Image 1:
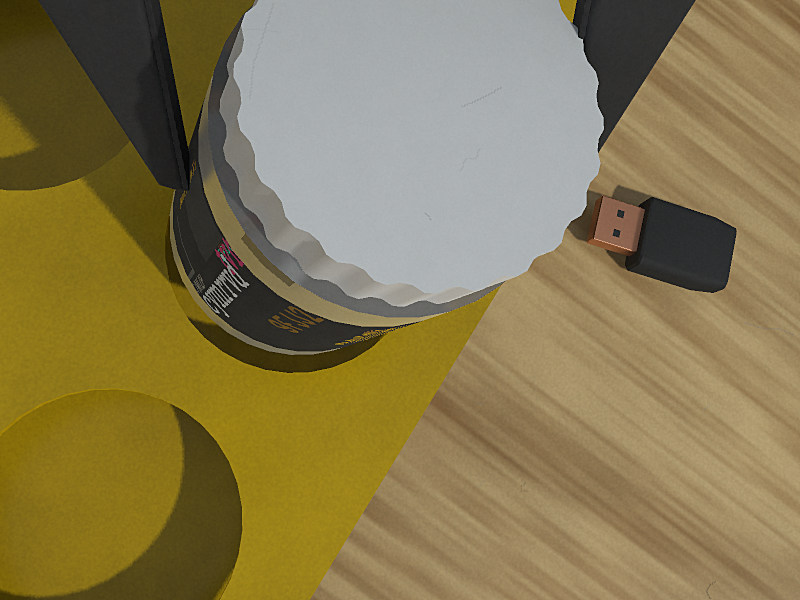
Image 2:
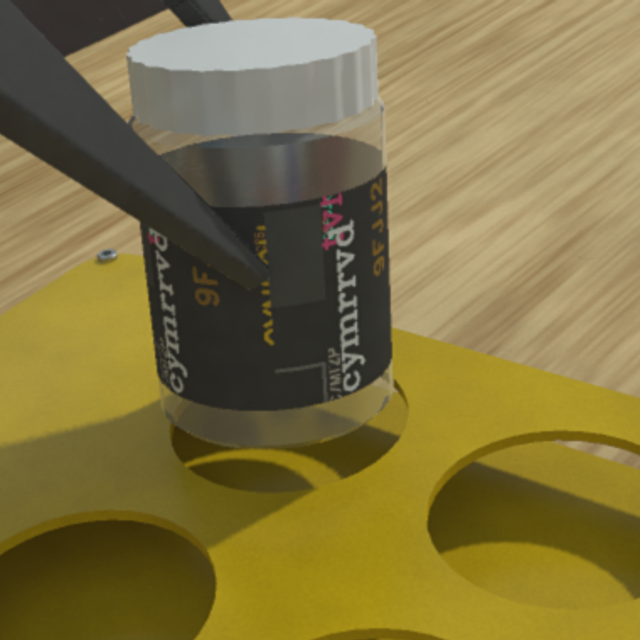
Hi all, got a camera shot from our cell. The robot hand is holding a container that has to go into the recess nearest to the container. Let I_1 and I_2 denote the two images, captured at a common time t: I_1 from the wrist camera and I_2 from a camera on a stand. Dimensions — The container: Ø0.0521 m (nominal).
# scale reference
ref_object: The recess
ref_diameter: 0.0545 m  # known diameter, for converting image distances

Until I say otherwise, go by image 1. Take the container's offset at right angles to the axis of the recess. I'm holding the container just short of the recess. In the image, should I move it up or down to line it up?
down
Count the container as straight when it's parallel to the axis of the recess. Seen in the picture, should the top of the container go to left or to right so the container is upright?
left
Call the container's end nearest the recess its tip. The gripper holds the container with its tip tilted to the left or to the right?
The tip is tilted to the left.
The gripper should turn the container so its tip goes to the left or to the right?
So the tip goes to the right.
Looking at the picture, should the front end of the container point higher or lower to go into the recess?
lower
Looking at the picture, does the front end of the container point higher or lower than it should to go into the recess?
higher
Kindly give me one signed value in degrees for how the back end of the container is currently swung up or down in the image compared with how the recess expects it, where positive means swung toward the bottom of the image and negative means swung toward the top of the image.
+2°
